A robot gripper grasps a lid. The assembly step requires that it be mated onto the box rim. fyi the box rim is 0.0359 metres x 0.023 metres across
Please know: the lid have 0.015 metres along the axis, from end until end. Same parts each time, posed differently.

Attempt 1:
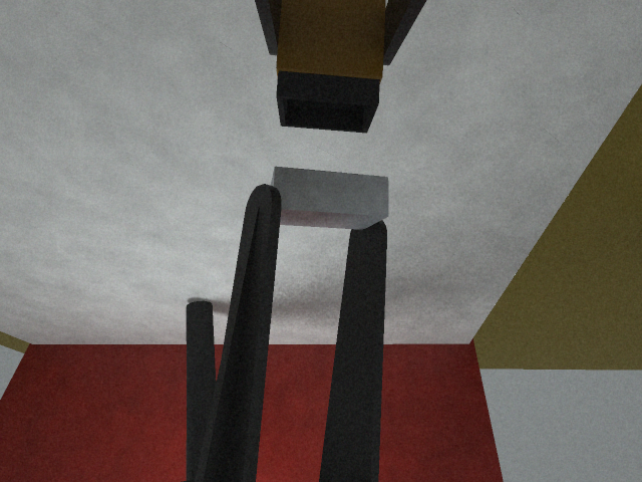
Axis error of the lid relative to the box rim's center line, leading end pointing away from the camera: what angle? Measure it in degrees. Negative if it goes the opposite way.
1
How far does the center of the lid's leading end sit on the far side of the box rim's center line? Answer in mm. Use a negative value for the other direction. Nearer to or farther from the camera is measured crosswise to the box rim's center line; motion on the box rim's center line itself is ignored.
5.0

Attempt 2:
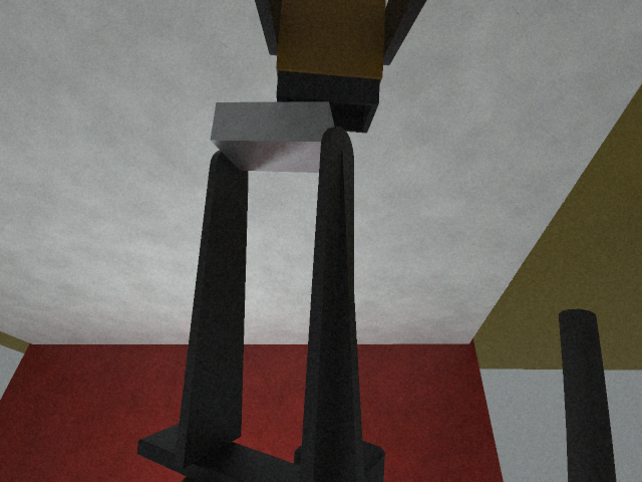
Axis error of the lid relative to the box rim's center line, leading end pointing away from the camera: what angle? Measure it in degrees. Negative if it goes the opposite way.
2
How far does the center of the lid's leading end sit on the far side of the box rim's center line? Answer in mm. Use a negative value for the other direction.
2.8

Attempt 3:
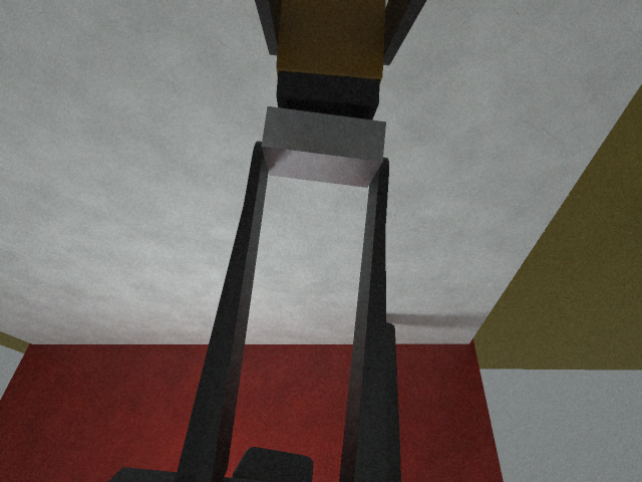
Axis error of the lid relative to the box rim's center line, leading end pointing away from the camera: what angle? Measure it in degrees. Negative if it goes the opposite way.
2
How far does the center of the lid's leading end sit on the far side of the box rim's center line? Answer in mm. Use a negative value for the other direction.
-0.1

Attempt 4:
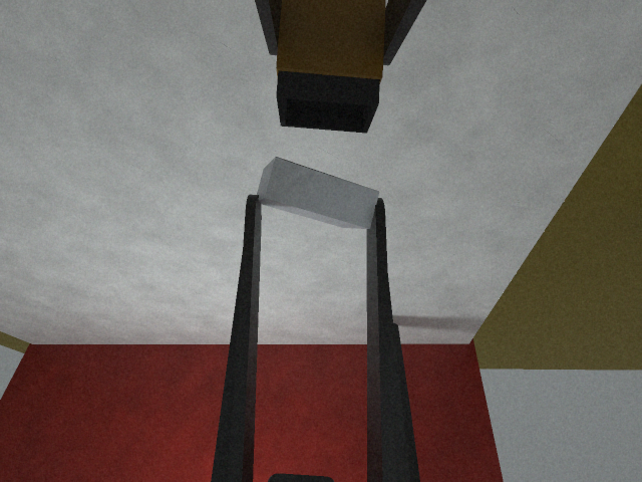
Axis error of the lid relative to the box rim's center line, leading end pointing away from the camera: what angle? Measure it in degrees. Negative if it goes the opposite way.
-6
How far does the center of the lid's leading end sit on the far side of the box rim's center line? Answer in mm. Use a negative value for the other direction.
7.7
